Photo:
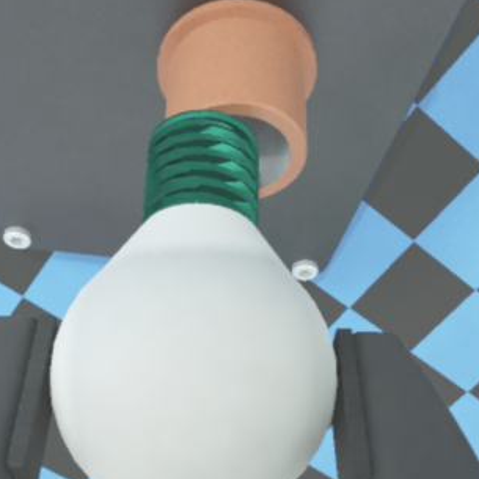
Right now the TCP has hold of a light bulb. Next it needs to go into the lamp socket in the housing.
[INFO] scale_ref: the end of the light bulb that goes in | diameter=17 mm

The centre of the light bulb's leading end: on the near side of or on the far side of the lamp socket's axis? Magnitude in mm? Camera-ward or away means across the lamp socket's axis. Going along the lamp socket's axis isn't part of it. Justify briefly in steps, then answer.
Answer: Leading end at (203, 147), lamp socket at (234, 156)
Gap along the axis ≈ 4.9 mm
Pushed straight in, it lands at (204, 122)
Its miss has a component of 33.2 px to the near side
Scale that way ≈ 4.57 px/mm
Offset = 33.2 / 4.57 = 7.3 mm
Answer: near side, 7.3 mm

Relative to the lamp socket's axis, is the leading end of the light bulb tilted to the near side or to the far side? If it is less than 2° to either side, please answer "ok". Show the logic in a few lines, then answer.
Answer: If it were straight, the light bulb would be seen about 47° from end-on
It's seen about 48° from end-on
Its rear end leans 48 - 47 = 1° to the far side, so its leading end points to the near side
Answer: ok

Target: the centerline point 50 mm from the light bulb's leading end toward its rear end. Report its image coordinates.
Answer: (190, 465)

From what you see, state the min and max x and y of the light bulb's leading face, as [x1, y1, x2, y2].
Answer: [152, 109, 254, 180]

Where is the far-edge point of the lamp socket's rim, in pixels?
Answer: (232, 193)

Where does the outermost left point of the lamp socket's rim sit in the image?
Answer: (179, 155)

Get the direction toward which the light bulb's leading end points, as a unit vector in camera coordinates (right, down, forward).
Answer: [0.03, -0.91, 0.41]

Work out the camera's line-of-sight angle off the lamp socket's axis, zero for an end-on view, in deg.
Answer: 48°

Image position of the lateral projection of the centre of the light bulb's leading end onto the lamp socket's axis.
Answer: (234, 180)
